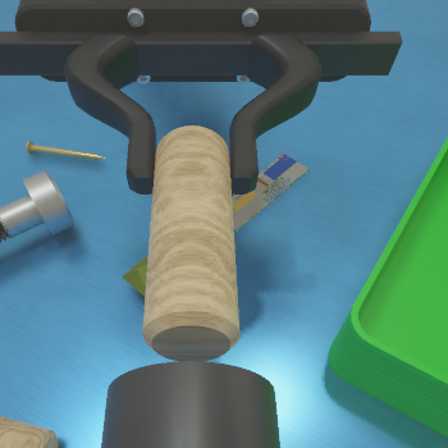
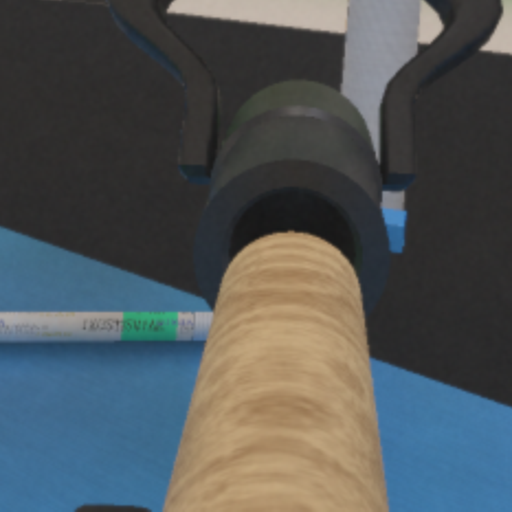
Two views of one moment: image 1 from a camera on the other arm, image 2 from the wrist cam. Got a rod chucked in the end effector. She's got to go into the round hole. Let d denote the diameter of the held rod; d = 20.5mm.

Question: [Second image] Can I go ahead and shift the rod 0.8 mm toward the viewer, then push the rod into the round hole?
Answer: Yes. It's already straight, so go ahead.
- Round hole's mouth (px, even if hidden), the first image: (191, 396)
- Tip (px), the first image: (191, 345)
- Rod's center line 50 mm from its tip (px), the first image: (192, 179)
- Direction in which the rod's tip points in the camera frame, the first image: [0.00, 0.84, -0.54]
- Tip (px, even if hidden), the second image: (290, 294)
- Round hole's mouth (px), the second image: (292, 255)
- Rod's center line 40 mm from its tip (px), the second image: (277, 497)
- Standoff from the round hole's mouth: 11.5 mm
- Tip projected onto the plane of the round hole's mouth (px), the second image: (292, 260)
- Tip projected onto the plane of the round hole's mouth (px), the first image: (190, 398)

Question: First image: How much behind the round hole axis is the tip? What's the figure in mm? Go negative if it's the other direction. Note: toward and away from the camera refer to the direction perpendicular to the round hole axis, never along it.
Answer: 0.8

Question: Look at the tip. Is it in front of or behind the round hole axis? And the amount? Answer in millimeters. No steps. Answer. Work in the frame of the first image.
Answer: Behind, 0.8 mm
